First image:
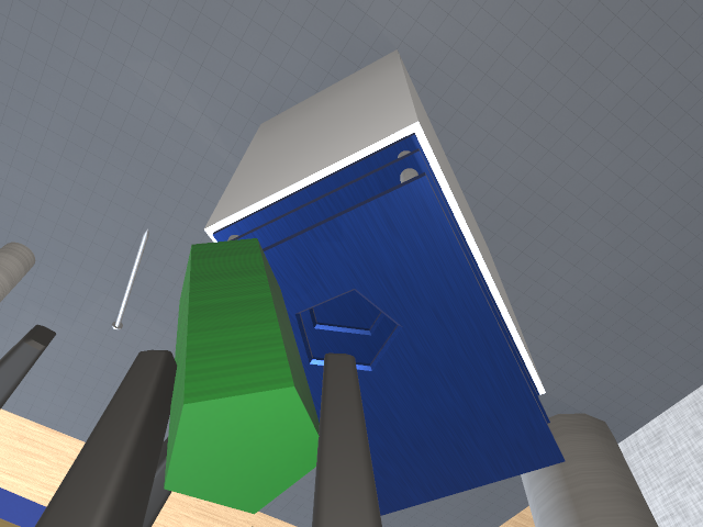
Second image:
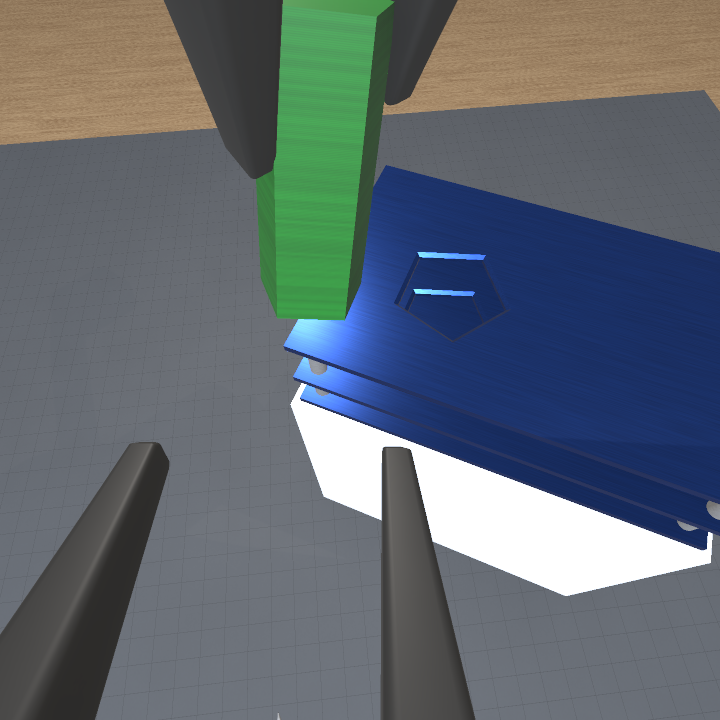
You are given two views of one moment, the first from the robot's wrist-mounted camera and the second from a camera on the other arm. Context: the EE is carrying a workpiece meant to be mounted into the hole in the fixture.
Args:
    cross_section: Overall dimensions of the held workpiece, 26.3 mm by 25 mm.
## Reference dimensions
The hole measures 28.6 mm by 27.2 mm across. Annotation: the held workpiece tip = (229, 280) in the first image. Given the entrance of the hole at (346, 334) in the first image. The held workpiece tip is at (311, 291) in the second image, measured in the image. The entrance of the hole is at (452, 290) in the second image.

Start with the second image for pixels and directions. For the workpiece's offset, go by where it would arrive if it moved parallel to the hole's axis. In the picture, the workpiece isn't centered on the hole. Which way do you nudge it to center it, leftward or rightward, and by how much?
Rightward, 36.9 mm

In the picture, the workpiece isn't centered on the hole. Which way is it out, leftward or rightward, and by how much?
Leftward, 36.9 mm

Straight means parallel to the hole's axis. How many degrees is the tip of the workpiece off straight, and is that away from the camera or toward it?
16°, toward the camera

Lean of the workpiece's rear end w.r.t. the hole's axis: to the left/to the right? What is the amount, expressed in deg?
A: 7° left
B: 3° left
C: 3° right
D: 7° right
D

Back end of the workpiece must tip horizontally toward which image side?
Left

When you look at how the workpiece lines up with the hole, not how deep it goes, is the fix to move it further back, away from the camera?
Yes

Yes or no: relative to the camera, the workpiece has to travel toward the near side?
No

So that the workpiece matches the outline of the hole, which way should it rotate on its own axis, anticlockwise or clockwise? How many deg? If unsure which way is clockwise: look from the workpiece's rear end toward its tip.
anticlockwise, 28°

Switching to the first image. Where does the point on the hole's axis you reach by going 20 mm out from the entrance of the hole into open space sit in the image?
(344, 383)

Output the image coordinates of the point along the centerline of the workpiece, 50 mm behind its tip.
(241, 402)

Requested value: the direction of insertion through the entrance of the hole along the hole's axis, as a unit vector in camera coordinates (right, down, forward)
[0.02, -0.53, 0.85]

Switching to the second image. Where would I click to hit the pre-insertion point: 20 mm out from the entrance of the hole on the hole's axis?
(463, 238)

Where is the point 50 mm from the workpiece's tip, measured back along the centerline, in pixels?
(320, 76)

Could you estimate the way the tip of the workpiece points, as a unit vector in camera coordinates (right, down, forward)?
[-0.11, 0.70, 0.71]

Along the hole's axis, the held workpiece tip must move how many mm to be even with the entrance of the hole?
4.7 mm

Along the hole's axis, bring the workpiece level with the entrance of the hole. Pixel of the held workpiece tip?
(313, 301)

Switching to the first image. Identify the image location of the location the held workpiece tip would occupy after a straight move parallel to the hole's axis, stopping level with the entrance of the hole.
(233, 271)

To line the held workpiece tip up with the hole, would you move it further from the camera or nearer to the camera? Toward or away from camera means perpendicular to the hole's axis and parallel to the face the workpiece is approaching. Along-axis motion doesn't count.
further

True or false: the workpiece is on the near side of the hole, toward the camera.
True
